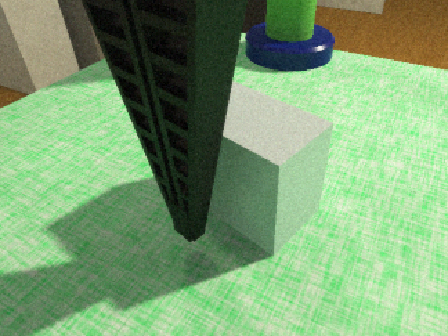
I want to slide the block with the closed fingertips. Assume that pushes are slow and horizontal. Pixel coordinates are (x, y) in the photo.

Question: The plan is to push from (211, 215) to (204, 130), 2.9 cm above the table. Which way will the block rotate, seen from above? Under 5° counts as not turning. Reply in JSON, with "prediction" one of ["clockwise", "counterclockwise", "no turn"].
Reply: {"prediction": "clockwise"}
